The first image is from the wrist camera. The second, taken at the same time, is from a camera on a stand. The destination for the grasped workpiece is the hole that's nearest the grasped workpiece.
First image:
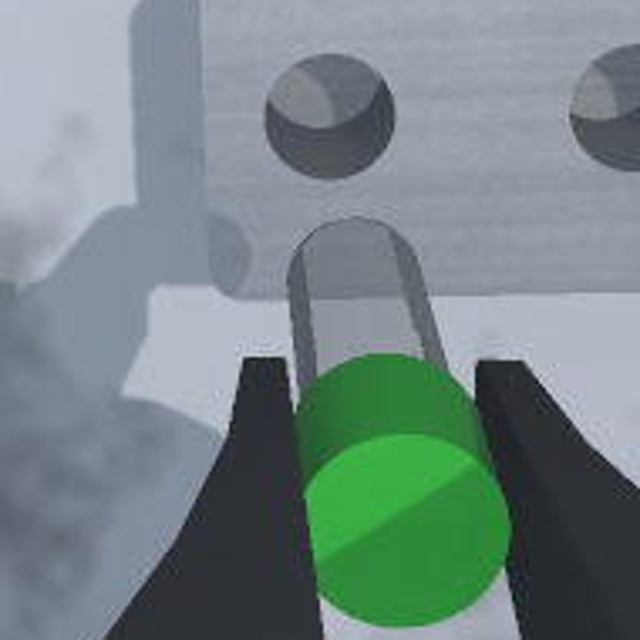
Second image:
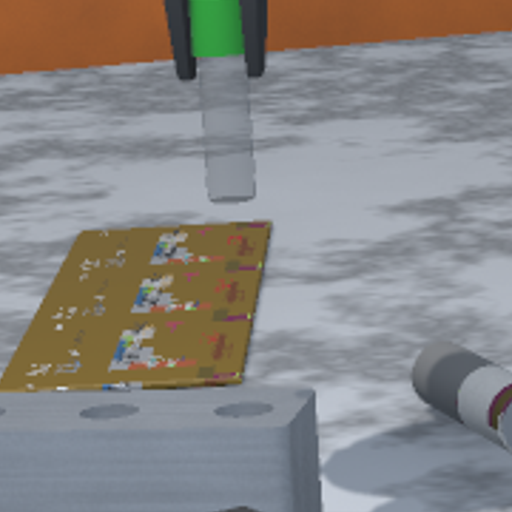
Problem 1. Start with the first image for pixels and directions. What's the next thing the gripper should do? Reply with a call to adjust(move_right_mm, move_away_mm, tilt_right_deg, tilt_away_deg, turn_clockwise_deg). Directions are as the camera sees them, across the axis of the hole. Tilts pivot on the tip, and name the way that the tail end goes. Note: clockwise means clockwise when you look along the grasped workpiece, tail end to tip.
adjust(0.4, -0.1, 0, 0, 0)
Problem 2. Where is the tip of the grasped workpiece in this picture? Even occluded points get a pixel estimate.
(352, 275)
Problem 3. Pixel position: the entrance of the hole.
(329, 117)
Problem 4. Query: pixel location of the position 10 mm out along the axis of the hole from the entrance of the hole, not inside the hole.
(336, 151)
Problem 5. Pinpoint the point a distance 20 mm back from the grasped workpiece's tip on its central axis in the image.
(375, 395)
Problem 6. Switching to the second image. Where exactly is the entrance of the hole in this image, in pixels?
(243, 409)
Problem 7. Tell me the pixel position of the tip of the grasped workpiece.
(232, 199)
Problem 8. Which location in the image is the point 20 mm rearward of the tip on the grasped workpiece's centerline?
(224, 89)
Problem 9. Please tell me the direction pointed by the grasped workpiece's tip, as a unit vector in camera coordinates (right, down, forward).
[0.07, 1.00, 0.06]
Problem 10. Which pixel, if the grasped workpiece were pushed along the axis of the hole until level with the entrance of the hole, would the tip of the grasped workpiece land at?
(245, 409)
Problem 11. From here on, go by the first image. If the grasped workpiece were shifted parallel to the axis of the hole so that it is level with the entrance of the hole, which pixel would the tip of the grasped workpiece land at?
(325, 119)
